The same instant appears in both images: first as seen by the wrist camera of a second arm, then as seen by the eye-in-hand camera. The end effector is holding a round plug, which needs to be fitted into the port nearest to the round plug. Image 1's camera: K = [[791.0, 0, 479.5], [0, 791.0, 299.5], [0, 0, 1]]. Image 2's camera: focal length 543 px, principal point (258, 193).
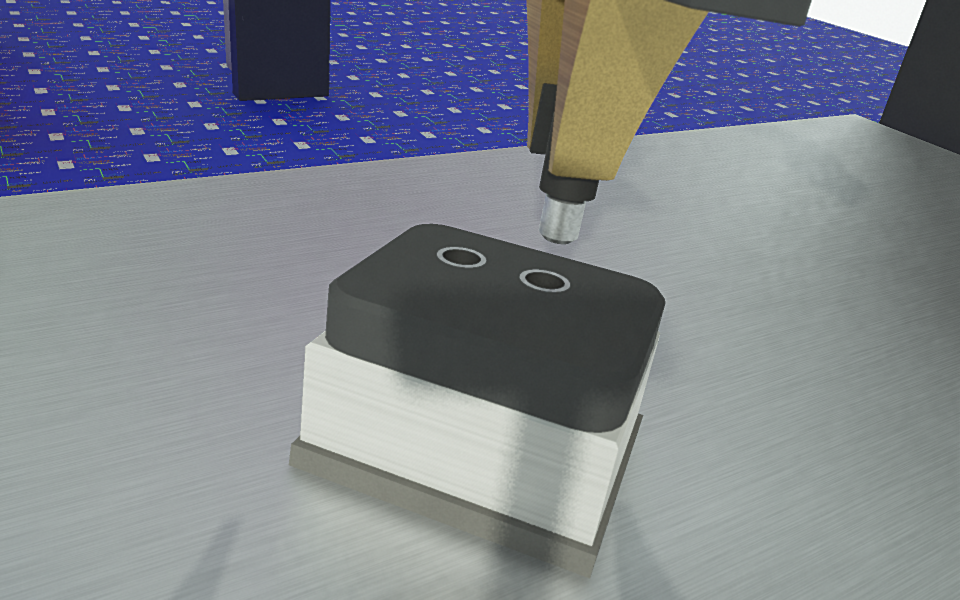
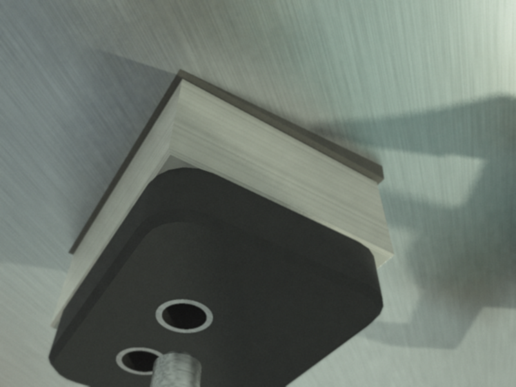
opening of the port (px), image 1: (544, 280)
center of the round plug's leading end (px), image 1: (557, 238)
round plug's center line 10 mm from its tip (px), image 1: (564, 205)
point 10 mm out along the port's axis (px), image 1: (551, 248)
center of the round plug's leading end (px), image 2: (178, 359)
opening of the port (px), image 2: (184, 316)
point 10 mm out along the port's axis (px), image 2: (180, 350)
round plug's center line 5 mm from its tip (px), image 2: (176, 379)
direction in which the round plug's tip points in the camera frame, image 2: [0.00, -0.67, 0.75]
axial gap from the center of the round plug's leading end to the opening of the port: 13 mm
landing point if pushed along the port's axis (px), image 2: (184, 313)
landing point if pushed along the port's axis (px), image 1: (548, 280)
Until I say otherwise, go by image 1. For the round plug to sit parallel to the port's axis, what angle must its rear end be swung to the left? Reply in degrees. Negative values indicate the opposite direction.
+1
